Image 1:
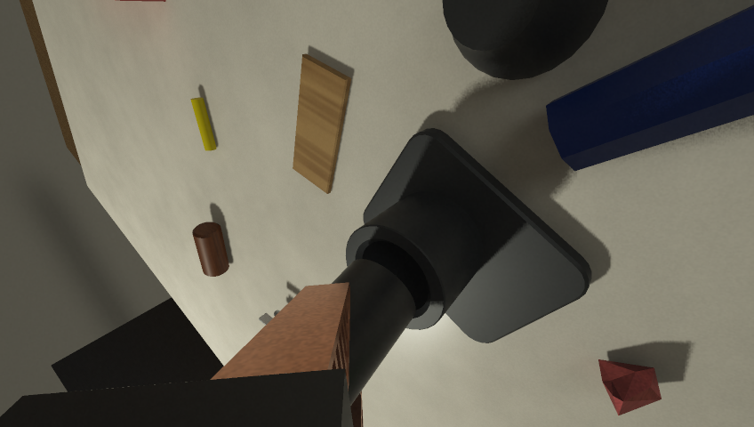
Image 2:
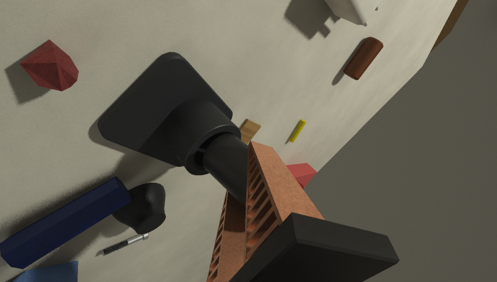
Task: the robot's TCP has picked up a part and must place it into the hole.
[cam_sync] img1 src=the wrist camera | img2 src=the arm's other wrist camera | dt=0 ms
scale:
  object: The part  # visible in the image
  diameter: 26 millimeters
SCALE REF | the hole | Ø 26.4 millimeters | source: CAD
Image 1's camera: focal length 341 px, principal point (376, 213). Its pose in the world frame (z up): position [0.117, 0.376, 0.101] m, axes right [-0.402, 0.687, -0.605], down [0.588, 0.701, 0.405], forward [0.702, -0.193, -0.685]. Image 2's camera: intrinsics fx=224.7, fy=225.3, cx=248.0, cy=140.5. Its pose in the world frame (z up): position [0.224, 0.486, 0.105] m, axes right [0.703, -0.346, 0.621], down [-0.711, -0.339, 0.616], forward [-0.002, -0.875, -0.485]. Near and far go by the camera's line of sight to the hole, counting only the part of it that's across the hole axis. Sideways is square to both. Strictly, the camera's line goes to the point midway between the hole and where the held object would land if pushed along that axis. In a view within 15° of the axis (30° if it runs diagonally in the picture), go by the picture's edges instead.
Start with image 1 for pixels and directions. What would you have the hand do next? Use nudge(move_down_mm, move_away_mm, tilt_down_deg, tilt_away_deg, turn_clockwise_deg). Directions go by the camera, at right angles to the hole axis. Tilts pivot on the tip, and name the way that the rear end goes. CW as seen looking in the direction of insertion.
nudge(-0.5, -2.0, -6, -8, 0)
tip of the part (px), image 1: (381, 289)
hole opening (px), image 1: (390, 279)
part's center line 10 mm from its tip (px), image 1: (362, 312)
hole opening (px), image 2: (215, 151)
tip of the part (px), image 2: (221, 153)
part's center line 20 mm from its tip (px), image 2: (243, 171)
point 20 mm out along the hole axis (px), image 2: (235, 174)
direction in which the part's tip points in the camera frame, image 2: [-0.67, -0.47, 0.57]
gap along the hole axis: 0.4 cm
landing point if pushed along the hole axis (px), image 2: (217, 148)
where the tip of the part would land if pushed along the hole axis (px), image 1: (388, 283)
